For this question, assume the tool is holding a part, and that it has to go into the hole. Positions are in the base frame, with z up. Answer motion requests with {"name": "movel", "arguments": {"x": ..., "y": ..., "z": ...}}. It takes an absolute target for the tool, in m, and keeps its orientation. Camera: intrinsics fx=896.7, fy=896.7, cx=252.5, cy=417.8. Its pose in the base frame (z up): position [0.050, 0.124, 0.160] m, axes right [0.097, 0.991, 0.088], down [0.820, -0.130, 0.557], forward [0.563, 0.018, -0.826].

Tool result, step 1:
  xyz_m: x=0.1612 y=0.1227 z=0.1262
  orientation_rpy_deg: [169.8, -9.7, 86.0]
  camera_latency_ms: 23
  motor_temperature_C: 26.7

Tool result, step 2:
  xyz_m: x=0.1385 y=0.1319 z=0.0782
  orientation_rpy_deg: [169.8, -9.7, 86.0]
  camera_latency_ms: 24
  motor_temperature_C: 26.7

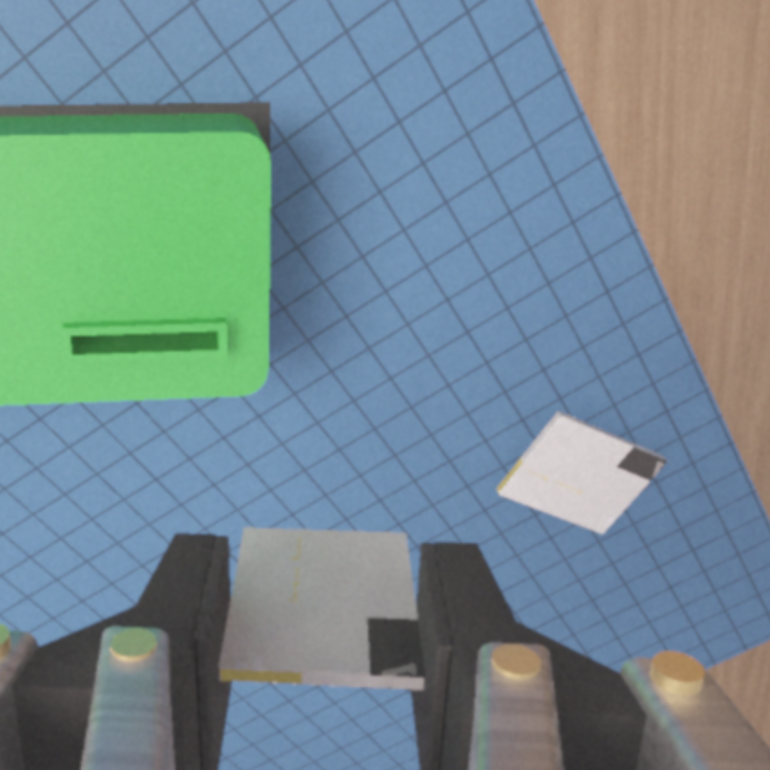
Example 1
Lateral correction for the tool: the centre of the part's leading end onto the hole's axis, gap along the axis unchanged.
{"name": "movel", "arguments": {"x": 0.1192, "y": 0.1077, "z": 0.0766}}
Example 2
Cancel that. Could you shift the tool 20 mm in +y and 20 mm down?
{"name": "movel", "arguments": {"x": 0.1385, "y": 0.1519, "z": 0.0582}}
